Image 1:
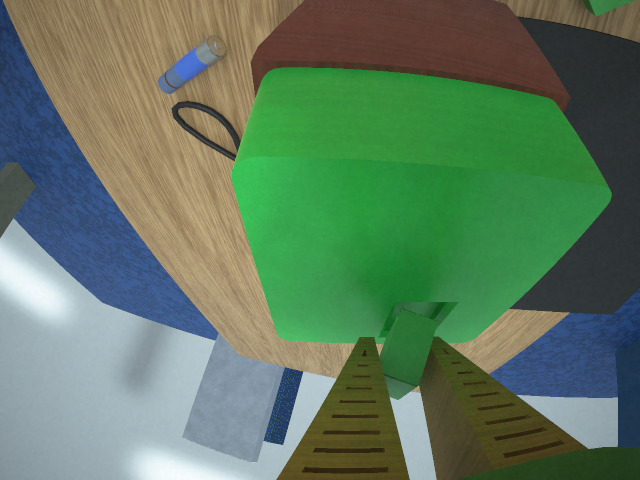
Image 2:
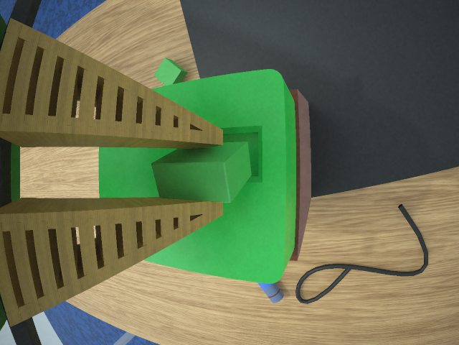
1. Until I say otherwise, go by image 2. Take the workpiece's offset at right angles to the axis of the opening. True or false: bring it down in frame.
False
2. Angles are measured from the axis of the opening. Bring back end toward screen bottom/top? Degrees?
Toward screen top, 21°
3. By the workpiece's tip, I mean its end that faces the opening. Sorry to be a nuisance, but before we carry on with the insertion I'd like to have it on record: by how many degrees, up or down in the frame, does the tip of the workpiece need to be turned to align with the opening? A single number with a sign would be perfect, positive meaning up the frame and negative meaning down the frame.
-21°
